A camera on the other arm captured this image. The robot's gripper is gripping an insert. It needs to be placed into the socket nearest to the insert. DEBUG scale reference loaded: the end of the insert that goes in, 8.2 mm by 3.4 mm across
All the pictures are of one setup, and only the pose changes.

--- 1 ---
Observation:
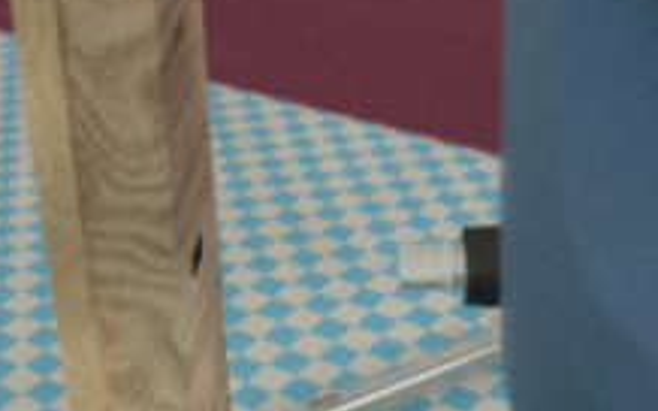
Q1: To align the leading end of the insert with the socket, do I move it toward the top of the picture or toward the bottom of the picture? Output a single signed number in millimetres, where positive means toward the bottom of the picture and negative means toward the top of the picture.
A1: -1
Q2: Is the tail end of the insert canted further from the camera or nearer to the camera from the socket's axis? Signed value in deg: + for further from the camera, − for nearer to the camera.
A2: 5
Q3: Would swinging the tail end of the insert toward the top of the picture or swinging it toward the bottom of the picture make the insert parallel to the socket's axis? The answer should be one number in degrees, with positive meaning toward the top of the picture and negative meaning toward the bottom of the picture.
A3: -1
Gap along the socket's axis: 28 mm

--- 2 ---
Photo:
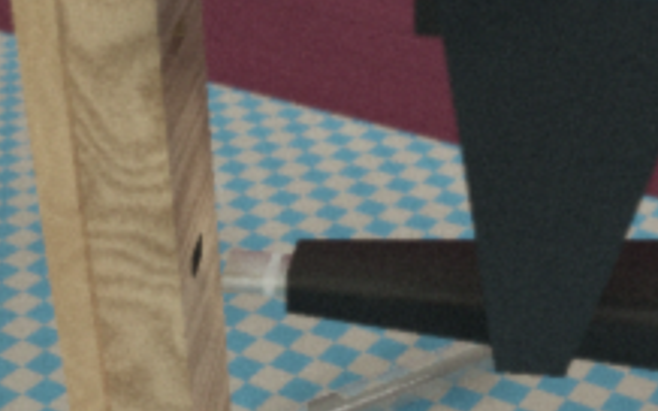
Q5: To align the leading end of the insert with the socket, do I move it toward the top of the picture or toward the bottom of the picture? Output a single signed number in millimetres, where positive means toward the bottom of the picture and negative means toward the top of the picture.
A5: -2
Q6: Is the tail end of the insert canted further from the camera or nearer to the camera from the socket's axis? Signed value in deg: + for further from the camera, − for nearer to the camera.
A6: -2
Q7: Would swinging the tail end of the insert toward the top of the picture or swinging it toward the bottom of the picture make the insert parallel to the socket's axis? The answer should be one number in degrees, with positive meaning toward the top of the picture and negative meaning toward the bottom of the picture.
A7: 3
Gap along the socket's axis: 5 mm

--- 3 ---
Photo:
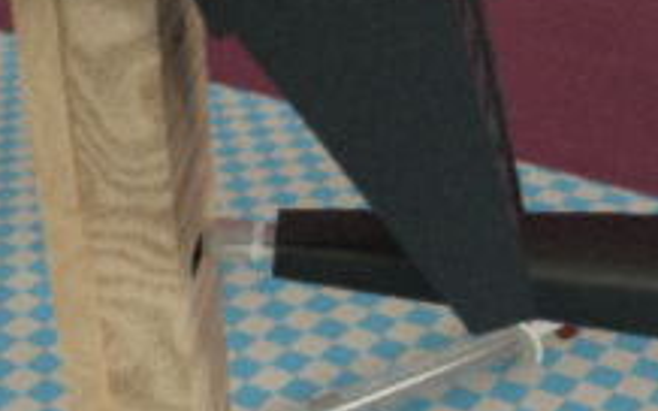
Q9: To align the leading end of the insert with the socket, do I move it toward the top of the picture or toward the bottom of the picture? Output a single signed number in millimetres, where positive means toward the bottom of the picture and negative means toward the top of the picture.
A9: 3
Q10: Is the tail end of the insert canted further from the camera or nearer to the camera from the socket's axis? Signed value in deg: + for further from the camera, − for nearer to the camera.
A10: 6
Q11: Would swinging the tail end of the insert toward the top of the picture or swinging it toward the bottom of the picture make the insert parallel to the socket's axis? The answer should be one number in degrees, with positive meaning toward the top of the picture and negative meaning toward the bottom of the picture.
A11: 4
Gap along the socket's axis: 2 mm

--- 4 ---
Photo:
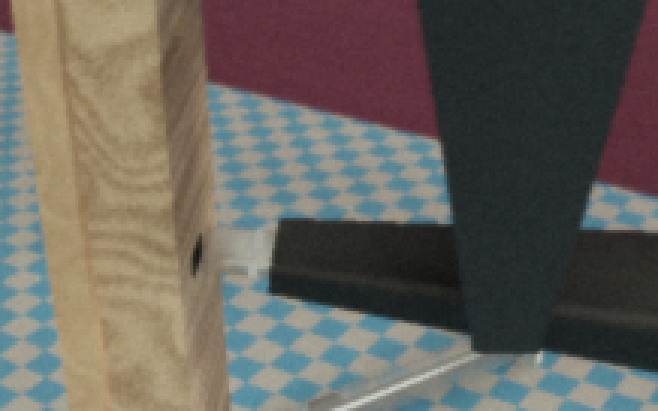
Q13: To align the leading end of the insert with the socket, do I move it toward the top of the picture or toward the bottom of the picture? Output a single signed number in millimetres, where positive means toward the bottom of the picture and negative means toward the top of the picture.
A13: 1
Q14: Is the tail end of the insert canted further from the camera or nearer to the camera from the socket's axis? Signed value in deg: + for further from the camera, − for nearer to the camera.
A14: 3
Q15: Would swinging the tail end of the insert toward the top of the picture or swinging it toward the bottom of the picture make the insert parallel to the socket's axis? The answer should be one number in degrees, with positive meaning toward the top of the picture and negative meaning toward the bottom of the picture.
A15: 6
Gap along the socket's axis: 2 mm

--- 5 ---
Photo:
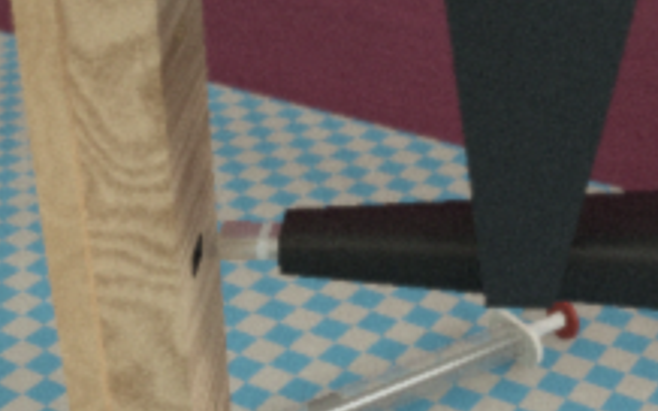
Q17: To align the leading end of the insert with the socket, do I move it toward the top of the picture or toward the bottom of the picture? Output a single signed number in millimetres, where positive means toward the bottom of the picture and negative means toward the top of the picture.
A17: 2
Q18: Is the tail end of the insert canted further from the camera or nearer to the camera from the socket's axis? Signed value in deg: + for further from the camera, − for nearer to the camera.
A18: 0
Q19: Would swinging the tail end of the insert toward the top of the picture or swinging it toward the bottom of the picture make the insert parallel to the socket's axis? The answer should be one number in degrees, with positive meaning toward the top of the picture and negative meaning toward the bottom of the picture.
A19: 0
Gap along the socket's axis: 3 mm
